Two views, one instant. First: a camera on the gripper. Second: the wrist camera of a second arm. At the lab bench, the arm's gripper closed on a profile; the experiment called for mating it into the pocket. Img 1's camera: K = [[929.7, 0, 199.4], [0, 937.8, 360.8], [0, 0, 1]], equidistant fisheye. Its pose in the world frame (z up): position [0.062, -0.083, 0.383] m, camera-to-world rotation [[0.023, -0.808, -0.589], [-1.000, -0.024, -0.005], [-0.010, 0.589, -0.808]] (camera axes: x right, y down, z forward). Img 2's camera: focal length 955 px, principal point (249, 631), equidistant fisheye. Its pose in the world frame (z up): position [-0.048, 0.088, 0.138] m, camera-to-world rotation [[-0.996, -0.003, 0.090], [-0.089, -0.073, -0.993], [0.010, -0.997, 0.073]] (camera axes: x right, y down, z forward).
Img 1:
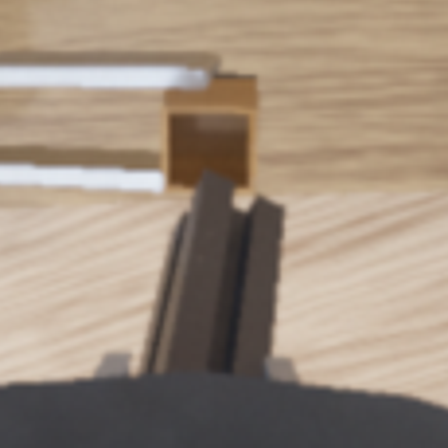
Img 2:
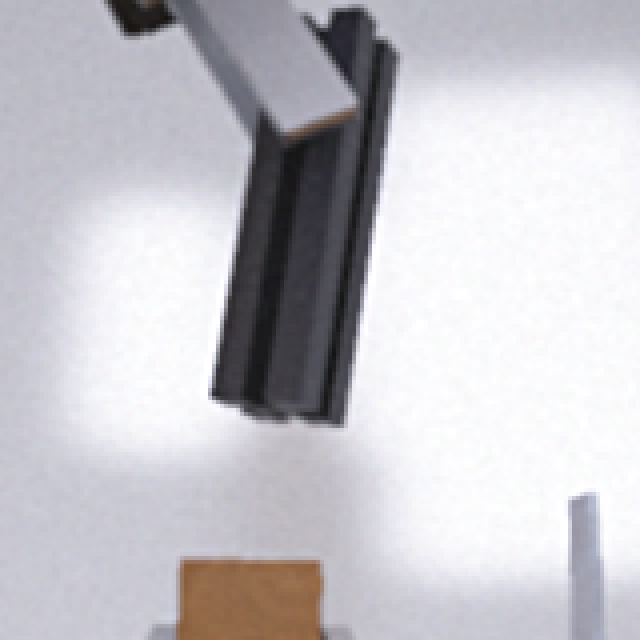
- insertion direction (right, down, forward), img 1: [0.01, -0.61, 0.80]
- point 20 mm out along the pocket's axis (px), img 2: (259, 462)
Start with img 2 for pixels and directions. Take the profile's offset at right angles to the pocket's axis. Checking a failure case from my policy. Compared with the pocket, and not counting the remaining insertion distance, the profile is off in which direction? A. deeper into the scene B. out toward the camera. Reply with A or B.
A
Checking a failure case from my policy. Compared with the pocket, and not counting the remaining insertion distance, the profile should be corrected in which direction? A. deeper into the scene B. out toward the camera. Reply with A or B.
B
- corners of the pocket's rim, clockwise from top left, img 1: (168, 111), (253, 113), (249, 189), (167, 187)
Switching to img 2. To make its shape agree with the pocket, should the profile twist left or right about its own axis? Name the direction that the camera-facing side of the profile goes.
right
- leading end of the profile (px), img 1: (227, 219)
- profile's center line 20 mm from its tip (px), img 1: (217, 275)
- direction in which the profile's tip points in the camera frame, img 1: [0.12, -0.71, 0.70]
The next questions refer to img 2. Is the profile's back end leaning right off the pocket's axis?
yes
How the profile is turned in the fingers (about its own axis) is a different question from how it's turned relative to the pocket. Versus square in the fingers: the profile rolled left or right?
left
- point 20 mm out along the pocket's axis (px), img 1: (209, 185)
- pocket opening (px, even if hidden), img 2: (255, 568)
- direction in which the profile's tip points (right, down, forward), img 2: [-0.16, 0.99, 0.05]
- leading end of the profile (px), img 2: (277, 413)
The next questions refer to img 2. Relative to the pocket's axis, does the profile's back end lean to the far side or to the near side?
near side
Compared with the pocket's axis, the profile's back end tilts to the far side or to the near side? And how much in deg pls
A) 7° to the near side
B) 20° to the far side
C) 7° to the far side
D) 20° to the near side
A
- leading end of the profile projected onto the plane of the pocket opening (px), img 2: (273, 571)
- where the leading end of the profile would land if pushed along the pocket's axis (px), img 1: (225, 161)
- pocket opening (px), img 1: (209, 150)
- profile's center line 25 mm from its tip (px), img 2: (297, 292)
